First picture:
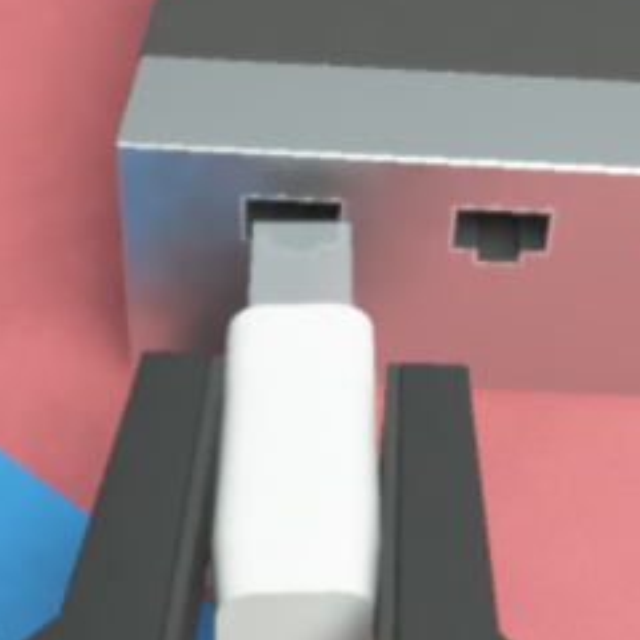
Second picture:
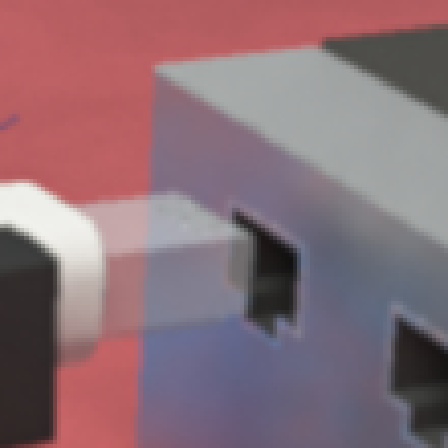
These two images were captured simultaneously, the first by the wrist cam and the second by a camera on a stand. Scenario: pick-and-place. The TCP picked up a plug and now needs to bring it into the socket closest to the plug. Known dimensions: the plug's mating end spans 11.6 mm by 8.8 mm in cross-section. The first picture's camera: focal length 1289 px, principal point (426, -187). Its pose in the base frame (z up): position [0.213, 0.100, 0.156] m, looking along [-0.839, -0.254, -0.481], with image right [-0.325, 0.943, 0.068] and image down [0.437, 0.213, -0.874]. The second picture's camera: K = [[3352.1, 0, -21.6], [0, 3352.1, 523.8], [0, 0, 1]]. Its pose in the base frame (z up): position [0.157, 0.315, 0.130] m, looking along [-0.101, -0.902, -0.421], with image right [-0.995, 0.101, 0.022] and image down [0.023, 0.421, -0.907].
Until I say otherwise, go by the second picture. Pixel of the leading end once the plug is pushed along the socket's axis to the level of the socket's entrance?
(275, 243)

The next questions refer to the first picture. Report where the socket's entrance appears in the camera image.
(292, 220)

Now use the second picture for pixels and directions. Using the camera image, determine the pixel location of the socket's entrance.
(264, 266)

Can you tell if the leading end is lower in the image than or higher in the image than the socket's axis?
Higher

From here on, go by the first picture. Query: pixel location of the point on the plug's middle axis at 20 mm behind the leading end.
(299, 379)

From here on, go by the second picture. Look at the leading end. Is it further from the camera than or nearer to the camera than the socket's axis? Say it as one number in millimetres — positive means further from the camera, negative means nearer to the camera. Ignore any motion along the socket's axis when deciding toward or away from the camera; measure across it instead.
-2.5

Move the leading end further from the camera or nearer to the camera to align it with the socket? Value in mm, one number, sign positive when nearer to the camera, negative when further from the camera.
-2.5

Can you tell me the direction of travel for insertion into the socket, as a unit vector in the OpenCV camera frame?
[0.91, -0.16, 0.39]

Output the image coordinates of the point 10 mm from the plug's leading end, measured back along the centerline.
(110, 265)

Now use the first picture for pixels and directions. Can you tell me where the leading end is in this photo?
(301, 241)

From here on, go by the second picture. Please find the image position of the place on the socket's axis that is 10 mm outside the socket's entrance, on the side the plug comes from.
(159, 282)

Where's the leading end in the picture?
(213, 251)

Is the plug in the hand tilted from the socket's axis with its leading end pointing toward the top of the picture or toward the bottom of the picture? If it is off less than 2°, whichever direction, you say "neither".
neither

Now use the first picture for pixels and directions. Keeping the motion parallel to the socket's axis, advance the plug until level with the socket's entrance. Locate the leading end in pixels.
(305, 205)

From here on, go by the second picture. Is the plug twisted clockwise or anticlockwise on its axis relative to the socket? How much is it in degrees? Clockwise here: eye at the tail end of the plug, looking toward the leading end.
0°

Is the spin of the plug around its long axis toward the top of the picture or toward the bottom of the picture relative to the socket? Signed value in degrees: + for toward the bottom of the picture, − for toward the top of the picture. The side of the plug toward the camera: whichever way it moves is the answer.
0

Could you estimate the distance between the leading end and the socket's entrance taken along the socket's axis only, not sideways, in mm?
5.9

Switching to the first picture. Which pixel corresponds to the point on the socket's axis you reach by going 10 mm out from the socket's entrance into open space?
(285, 283)

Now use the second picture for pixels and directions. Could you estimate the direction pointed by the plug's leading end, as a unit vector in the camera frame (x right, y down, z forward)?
[0.87, -0.15, 0.46]

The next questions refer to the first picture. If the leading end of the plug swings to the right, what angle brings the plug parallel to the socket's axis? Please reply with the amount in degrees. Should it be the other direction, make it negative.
+4
